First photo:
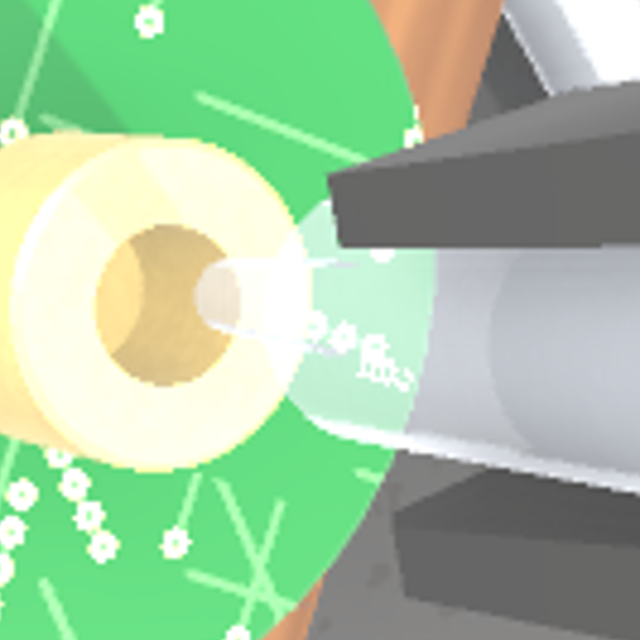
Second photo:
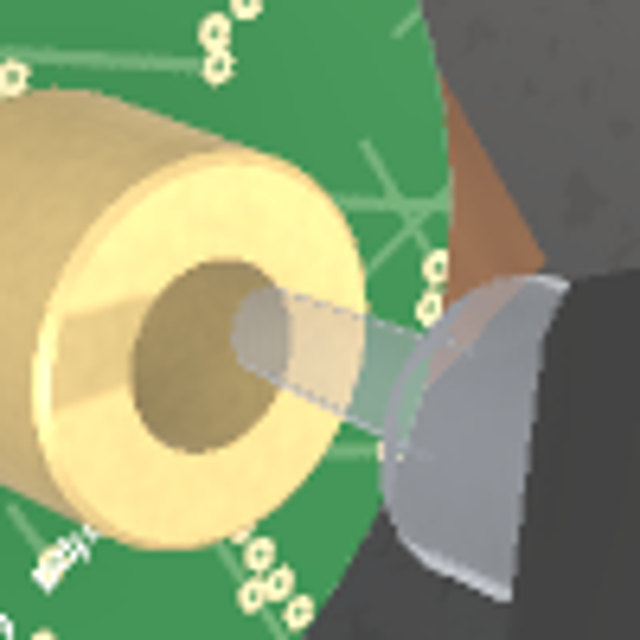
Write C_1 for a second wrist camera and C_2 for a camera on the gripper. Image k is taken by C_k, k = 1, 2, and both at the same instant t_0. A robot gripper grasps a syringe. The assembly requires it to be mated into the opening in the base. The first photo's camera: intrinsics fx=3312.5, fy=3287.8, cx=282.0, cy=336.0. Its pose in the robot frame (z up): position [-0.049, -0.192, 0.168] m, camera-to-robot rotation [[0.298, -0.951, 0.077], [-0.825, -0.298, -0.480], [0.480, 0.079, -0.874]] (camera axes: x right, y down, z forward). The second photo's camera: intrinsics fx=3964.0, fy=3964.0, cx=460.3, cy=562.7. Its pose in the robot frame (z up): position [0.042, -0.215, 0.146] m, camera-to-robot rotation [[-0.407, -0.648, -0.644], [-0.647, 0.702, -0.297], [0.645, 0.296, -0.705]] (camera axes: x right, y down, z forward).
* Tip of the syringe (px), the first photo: [227, 295]
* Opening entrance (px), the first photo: [168, 305]
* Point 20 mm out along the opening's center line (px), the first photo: [407, 342]
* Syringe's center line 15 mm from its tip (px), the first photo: [407, 317]
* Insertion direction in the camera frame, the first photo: [-0.48, -0.08, 0.87]
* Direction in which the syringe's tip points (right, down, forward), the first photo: [-0.48, -0.07, 0.88]
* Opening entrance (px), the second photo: [212, 356]
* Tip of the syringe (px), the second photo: [267, 329]
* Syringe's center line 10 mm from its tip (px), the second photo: [451, 406]
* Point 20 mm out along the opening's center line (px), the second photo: [595, 521]
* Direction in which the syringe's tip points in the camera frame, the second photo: [-0.64, -0.29, 0.71]
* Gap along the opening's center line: 2 mm
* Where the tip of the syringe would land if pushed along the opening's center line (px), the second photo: [223, 311]
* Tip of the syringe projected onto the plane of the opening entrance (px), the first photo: [200, 291]
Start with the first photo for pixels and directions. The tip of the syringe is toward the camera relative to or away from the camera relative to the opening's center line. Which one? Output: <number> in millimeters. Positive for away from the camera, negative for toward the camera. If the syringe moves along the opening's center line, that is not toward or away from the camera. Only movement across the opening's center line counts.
1
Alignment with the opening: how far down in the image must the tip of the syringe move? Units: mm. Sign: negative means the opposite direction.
1
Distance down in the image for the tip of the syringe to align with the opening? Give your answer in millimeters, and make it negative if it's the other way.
1
